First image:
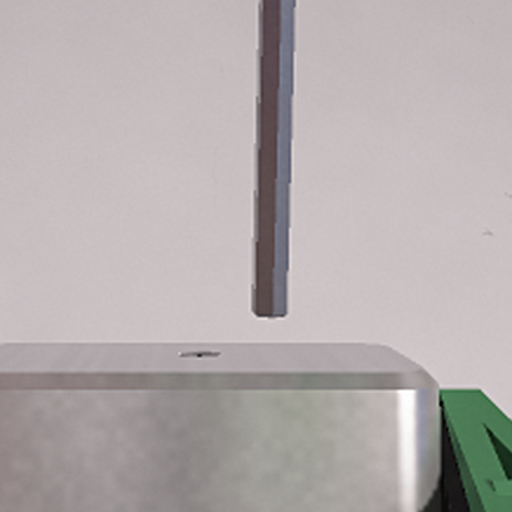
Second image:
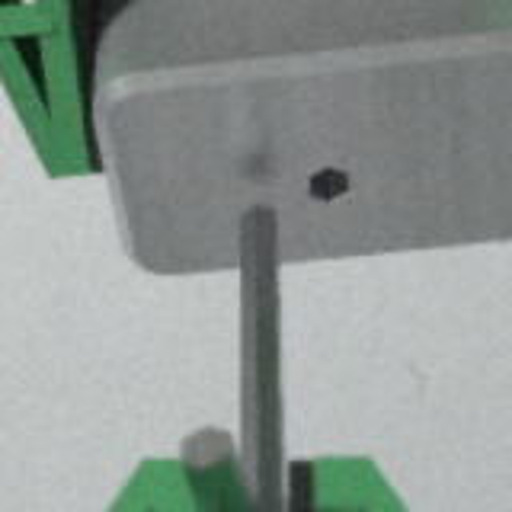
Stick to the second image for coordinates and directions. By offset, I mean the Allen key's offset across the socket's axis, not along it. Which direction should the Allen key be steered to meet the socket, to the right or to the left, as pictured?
It should be steered to the right.
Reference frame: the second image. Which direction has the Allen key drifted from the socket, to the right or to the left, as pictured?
It has drifted to the left.
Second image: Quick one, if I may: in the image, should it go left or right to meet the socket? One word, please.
right
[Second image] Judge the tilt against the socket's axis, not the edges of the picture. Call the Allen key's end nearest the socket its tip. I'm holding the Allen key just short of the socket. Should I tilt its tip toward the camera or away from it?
Toward the camera.
